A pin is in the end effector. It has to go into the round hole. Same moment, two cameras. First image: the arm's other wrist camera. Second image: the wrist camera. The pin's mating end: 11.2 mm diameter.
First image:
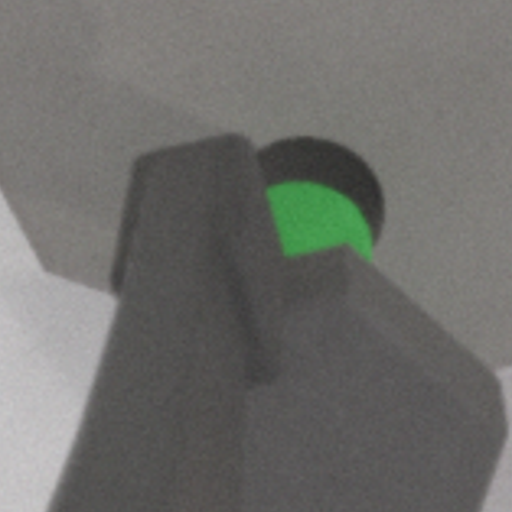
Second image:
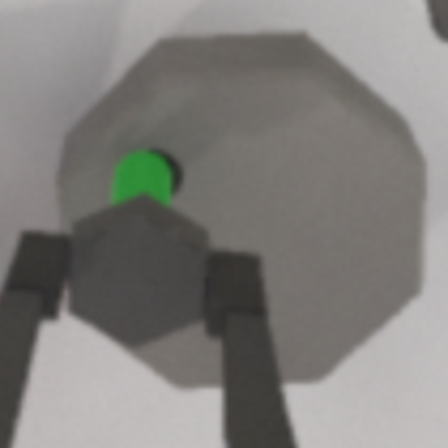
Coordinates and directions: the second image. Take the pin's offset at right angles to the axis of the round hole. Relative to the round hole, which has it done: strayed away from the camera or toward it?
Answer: toward
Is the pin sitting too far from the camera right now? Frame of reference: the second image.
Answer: No
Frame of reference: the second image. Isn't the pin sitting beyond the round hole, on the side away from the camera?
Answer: No
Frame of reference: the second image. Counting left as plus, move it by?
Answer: -2 mm
